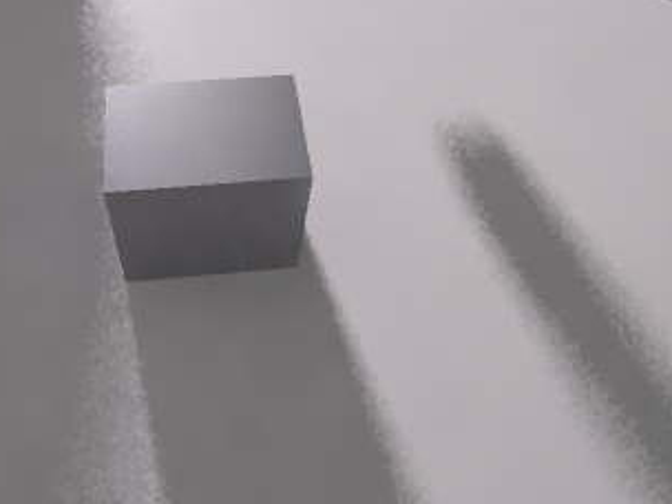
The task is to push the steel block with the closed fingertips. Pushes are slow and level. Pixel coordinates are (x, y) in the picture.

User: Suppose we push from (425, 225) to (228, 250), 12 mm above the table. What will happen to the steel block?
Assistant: It slides, and turns clockwise by about 20° (seen from above).
